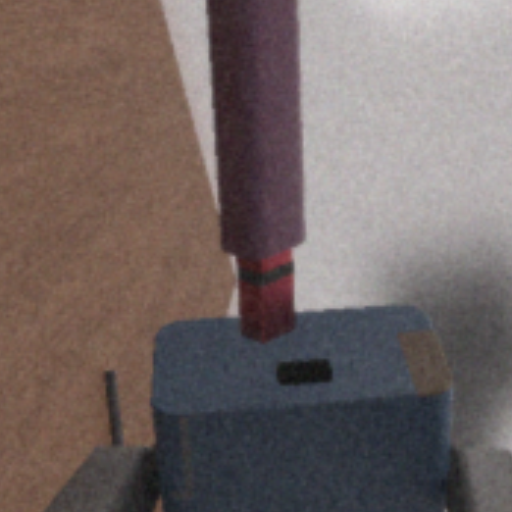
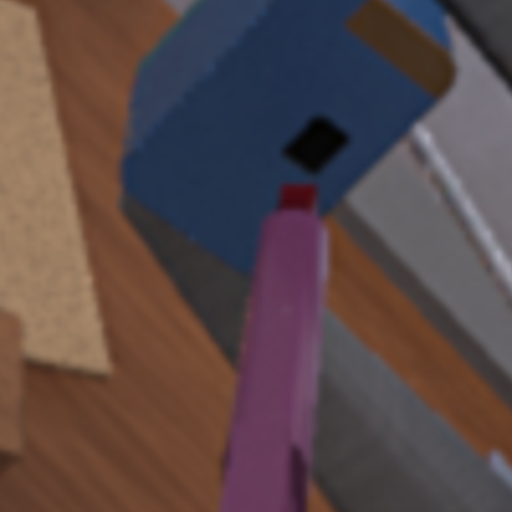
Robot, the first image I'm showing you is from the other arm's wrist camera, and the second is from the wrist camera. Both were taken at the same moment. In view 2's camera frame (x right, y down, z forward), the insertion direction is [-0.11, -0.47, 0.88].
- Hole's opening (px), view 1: (304, 371)
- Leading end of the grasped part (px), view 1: (268, 331)
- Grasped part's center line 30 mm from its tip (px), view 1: (255, 48)
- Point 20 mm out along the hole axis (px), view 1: (300, 207)
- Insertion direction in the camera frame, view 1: [-0.02, 0.89, 0.45]
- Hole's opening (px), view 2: (316, 145)
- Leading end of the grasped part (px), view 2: (299, 206)
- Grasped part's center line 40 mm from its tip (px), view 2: (271, 432)
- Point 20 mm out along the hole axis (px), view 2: (323, 248)
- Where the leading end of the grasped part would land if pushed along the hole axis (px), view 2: (298, 176)
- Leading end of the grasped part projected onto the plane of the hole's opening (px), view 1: (270, 379)
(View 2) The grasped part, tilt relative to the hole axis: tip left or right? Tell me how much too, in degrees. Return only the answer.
Right, 4°
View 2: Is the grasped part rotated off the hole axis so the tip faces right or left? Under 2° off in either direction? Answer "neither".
Right
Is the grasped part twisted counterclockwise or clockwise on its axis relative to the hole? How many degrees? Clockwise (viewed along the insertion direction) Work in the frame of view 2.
Counterclockwise, 42°
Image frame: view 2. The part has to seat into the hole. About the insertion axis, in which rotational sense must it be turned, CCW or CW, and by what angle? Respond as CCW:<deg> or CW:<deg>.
CW:42
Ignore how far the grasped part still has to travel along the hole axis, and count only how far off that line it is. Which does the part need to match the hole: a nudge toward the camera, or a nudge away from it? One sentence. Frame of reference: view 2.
It needs a nudge toward the camera.
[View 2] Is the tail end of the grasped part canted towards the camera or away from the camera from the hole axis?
Towards
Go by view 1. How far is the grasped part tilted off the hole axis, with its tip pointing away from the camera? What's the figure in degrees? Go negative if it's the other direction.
-6
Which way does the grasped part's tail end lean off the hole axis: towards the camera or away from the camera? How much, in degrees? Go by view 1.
Away, 6°
